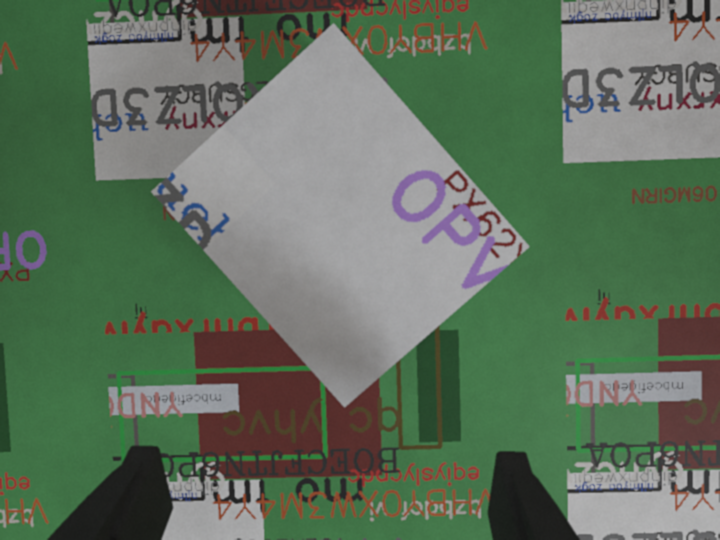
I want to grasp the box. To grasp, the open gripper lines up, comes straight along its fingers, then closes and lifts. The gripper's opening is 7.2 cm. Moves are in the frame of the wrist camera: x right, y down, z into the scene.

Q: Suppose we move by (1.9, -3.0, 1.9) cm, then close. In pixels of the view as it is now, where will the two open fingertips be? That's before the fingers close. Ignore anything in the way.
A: (265, 334) and (548, 337)

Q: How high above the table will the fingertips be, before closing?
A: 5.6 cm

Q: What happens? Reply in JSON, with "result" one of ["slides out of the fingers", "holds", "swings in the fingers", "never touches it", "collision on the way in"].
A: {"result": "never touches it"}

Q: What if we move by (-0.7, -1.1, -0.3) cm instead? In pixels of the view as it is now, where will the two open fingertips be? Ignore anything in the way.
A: (130, 431) and (460, 436)
